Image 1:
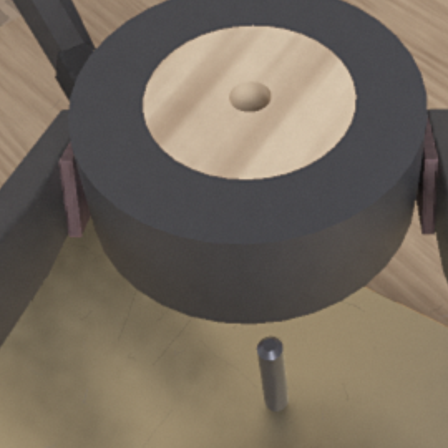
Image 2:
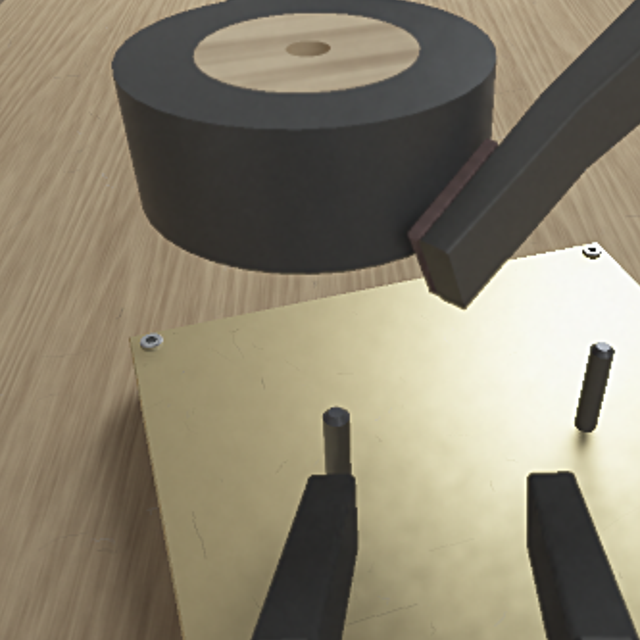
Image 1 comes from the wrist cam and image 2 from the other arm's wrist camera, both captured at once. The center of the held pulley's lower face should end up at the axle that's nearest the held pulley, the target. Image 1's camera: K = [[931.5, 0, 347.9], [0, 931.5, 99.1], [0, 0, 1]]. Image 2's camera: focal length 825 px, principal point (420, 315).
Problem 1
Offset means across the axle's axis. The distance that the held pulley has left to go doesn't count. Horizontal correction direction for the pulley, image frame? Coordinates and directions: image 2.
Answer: right
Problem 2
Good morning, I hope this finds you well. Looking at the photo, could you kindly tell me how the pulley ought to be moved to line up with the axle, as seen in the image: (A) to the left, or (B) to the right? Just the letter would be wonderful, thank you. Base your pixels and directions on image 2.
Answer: B
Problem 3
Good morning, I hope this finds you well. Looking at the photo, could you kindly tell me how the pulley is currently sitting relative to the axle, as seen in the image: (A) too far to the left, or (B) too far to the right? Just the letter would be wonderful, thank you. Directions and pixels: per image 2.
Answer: A
